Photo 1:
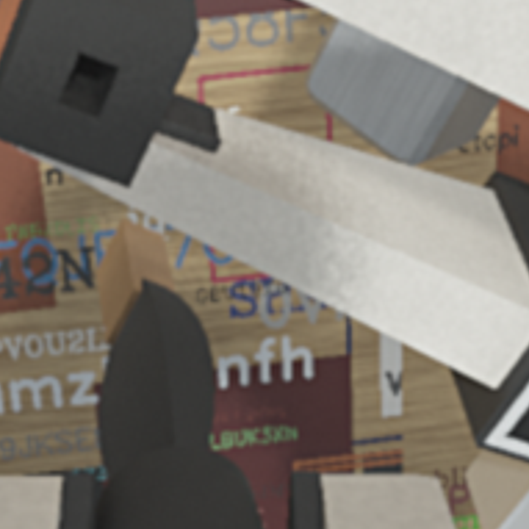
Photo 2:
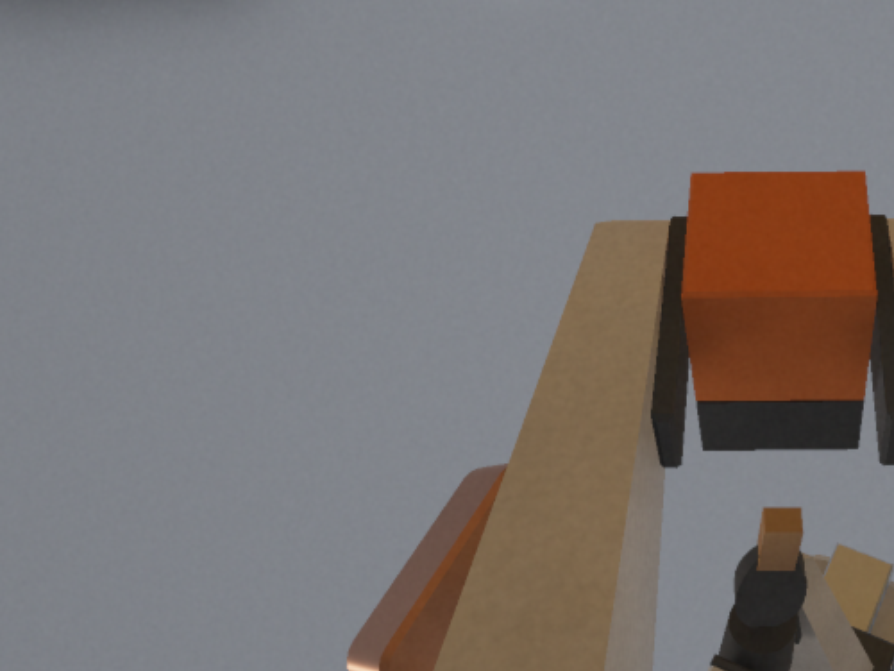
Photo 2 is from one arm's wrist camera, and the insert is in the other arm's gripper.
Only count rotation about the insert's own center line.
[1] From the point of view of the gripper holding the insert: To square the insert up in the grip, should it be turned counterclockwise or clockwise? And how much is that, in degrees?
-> 27° counterclockwise
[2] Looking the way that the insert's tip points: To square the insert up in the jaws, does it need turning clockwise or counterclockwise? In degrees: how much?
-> 27° counterclockwise
